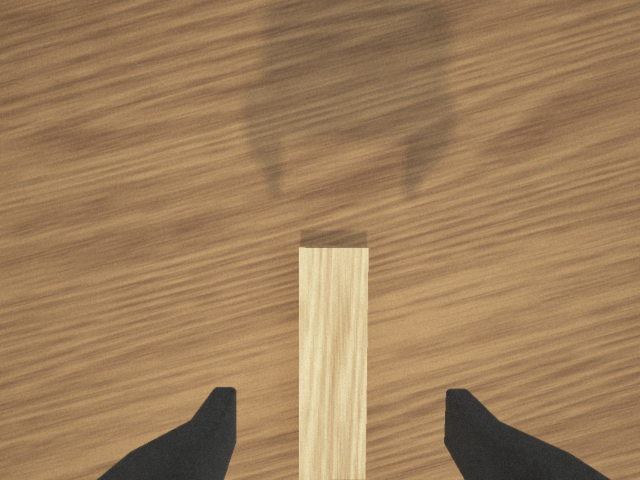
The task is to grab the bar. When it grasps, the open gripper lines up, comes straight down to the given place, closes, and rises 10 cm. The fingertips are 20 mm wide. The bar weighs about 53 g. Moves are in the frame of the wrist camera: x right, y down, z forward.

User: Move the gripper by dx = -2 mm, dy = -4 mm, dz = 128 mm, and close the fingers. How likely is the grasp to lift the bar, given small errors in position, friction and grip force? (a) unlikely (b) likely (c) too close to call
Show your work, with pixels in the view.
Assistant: Open fingertips: (272, 326) and (382, 327)
Their height above the table: 5 mm
Way in: clear.
The fingers overlap it by 11 mm from their tips.
Width at the pads: 40 mm
Once gripped, the pads press on it head-on.
Weight: about 53 g
Center of mass: (332, 361), 21 mm horizontally from the middle of where it's gripped
The pads can hold that.
Answer: b

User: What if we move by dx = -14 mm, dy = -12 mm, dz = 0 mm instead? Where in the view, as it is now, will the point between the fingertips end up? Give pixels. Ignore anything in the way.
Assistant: (298, 380)

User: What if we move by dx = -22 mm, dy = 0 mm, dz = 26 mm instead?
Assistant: (280, 390)

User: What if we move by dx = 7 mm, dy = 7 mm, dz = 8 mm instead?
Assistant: (361, 429)

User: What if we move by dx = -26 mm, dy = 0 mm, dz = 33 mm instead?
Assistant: (273, 383)

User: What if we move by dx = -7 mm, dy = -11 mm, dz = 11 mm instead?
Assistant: (318, 373)

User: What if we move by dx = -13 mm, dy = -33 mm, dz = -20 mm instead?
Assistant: (298, 327)
